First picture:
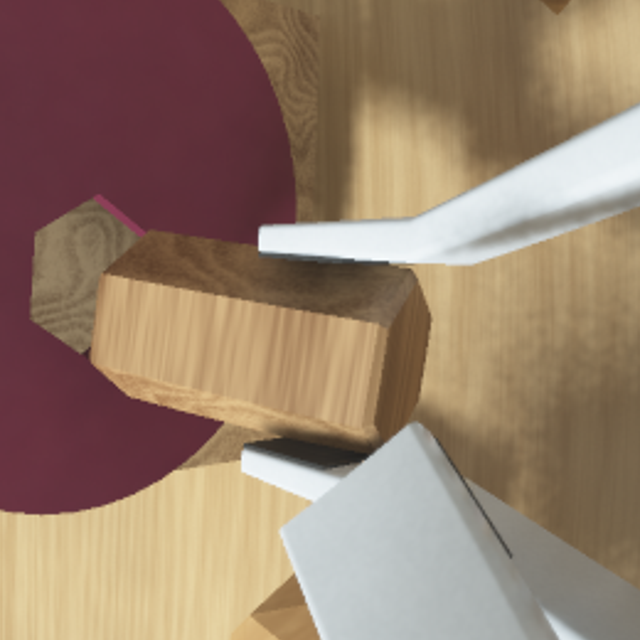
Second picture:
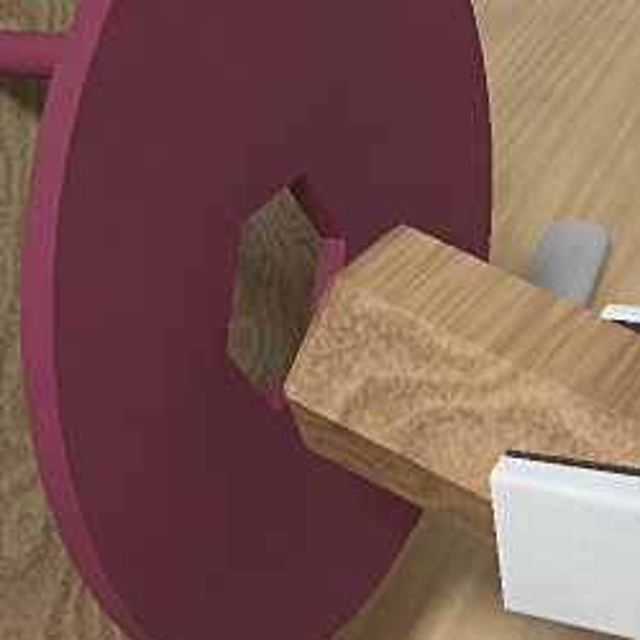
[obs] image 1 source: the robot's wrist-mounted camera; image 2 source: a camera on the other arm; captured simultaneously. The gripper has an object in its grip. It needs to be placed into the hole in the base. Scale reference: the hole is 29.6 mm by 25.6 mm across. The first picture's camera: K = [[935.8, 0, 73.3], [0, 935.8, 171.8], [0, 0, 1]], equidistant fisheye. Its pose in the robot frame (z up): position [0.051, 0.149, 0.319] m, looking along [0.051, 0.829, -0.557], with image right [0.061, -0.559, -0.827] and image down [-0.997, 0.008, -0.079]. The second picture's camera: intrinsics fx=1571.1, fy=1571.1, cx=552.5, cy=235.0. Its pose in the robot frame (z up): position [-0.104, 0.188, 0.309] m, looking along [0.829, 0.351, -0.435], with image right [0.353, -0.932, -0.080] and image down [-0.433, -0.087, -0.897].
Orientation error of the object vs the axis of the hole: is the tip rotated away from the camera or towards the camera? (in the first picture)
towards
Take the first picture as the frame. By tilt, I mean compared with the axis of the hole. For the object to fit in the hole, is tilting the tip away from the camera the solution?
Yes
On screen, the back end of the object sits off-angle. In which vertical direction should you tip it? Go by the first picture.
Up
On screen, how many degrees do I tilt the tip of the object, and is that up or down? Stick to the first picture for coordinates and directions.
2°, down
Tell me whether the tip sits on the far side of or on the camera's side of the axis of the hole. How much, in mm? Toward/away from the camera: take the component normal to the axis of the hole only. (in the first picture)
far side, 2.0 mm
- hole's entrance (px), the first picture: (94, 277)
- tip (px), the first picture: (133, 312)
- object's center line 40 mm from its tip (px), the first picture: (354, 357)
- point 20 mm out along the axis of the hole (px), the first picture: (166, 287)
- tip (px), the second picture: (346, 331)
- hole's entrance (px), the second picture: (290, 292)
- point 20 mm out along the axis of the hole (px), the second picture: (438, 309)
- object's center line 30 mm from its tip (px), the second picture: (571, 442)
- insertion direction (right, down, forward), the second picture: [-0.93, -0.09, 0.35]
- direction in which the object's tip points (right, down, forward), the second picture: [-0.88, -0.40, 0.25]
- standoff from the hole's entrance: 10.3 mm
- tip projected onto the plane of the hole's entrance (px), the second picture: (270, 322)
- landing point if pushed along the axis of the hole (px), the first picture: (98, 306)
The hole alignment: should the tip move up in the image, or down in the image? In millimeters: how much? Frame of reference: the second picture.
up, 3.9 mm
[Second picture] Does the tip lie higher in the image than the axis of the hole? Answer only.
no
